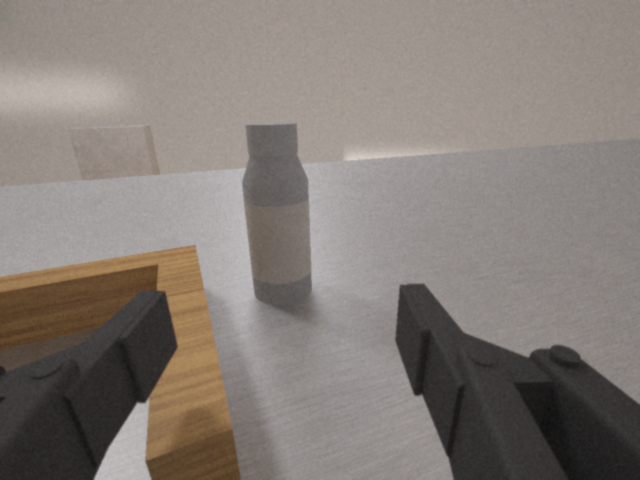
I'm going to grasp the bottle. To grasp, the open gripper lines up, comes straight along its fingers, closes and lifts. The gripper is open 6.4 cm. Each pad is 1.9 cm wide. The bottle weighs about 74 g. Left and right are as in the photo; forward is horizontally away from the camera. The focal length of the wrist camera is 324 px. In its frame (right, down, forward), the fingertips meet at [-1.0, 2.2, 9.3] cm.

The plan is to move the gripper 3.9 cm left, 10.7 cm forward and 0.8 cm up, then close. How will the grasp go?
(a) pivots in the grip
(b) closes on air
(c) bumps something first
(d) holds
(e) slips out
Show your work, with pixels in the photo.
Open fingertips: [180, 198] and [289, 196]
Their height above the table: 6.4 cm
Way in: a finger hits the bottle at [288, 186].
Answer: c

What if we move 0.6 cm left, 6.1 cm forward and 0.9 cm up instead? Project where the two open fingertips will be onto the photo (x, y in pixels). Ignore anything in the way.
[212, 221] and [355, 217]

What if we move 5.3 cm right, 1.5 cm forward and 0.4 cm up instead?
[355, 278] and [553, 273]
